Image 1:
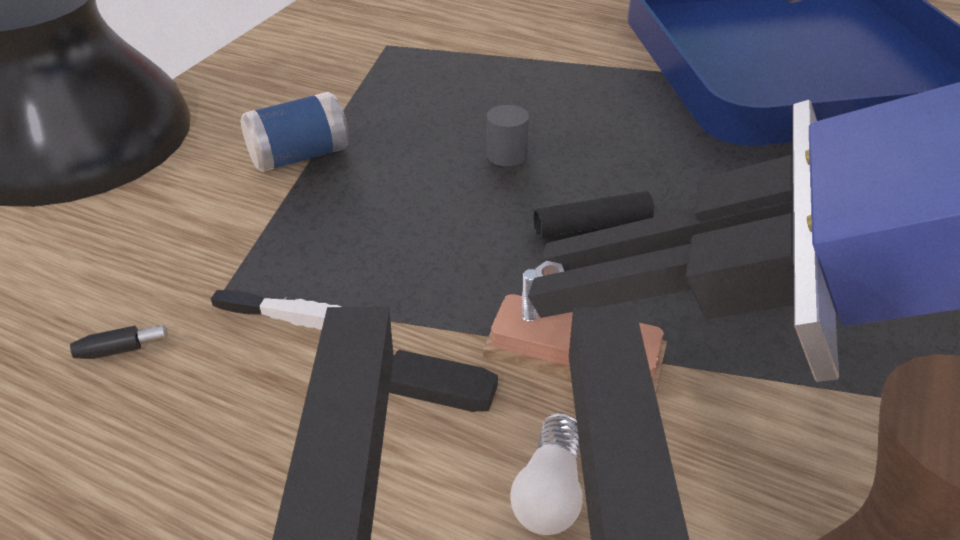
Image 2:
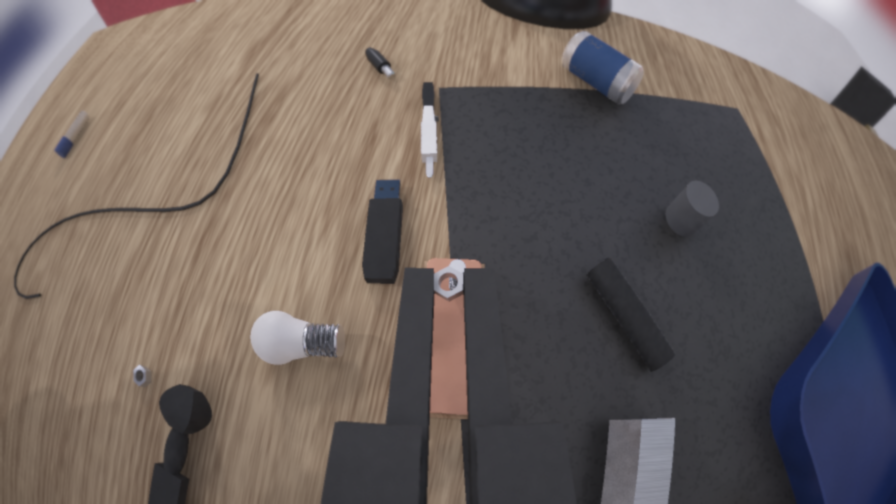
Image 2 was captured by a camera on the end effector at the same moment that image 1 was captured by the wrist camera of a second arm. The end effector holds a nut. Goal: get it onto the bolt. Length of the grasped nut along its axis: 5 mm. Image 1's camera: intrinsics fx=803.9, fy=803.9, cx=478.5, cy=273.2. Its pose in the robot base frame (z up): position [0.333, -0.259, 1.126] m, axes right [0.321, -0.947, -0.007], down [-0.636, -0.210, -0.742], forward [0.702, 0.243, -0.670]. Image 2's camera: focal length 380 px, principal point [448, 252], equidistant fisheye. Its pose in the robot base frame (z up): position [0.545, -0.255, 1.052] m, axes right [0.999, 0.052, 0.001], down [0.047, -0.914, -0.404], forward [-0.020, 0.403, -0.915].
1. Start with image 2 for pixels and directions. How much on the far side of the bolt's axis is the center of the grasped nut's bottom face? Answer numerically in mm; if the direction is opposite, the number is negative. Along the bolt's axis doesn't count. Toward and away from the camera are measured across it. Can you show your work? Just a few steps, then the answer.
Image 2: bottom at [449, 286], bolt at [457, 266]
Image 1: bottom at [550, 281], bolt at [531, 274]
Let g be the gap along the axis, d the offset away from image 2's camera, and s the offset to the right in image 2
s ≈ -2.3 mm
In image 2 it looks -6.8 mm out along the axis: 0.37 g + 0.93 d + 0.02 s = -6.8
In image 1 it looks -2.2 mm out along the axis: 0.74 g + 0.16 d + 0.65 s = -2.2
Solving: g = 0.7 mm, d = -7.5 mm
=> -7.5

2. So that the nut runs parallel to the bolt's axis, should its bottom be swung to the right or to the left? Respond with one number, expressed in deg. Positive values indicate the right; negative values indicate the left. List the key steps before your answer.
Bottom at [449, 286]
10 mm back along its center line: [446, 276]
If it were straight, that would be at [450, 276]
The difference has a component of 3.5 px to the left
At about 3.17 px/mm, that's 3.5 / 3.17 = 1.1 mm
Its top leans asin(1.1 / 10) = 6° that way, so its bottom points to the right
=> -6

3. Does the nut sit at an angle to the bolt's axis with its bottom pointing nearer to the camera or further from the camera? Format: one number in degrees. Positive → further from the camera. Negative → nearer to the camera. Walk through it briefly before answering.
Bottom at [449, 286]
10 mm back along its center line: [446, 276]
If it were straight, that would be at [450, 276]
The difference has a component of 0.3 px nearer to the camera
At about 2.97 px/mm, that's 0.3 / 2.97 = 0.1 mm
Its top leans asin(0.1 / 10) = 1° that way, so its bottom points further from the camera
=> 1

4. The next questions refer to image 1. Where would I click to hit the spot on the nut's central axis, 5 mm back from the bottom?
[550, 272]

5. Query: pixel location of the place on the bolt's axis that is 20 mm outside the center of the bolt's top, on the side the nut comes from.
[533, 231]

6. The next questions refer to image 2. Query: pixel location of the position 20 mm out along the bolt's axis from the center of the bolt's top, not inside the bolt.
[459, 242]

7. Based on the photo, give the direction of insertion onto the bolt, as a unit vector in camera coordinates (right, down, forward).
[0.00, 0.40, 0.91]

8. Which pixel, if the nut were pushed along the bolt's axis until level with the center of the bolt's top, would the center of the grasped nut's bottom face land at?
[449, 287]

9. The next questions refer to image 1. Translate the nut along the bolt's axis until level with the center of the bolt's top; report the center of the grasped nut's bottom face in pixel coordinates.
[549, 282]

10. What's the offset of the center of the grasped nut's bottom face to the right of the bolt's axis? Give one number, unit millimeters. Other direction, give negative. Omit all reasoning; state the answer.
6.9

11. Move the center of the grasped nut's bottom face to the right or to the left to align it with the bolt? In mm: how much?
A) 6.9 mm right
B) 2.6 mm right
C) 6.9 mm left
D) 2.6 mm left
C
